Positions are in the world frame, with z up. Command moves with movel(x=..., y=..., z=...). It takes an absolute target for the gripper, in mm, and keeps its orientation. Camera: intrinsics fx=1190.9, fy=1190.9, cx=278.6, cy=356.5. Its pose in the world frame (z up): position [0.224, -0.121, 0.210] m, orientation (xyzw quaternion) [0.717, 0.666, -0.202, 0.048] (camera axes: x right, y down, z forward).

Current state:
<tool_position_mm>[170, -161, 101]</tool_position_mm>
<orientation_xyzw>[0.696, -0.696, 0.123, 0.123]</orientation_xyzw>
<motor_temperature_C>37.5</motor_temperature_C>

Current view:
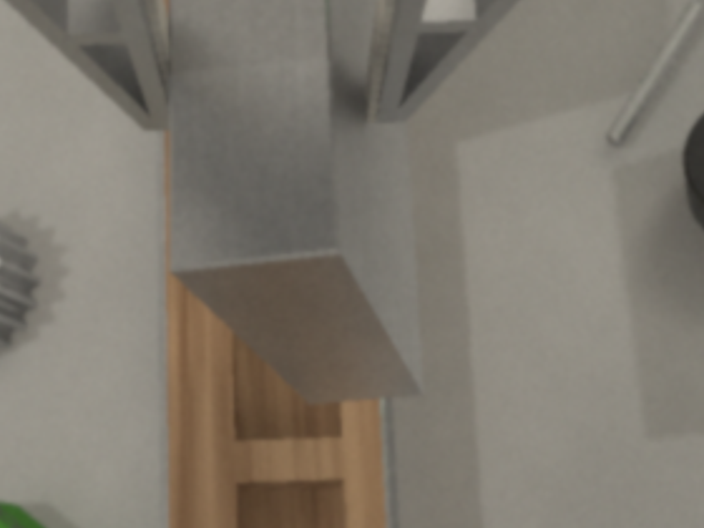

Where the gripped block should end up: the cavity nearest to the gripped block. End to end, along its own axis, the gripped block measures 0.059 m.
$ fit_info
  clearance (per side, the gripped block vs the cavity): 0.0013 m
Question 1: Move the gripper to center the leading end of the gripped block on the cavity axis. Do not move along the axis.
movel(x=167, y=-171, z=105)
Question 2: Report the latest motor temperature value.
37.5 C
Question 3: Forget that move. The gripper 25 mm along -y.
movel(x=170, y=-186, z=101)
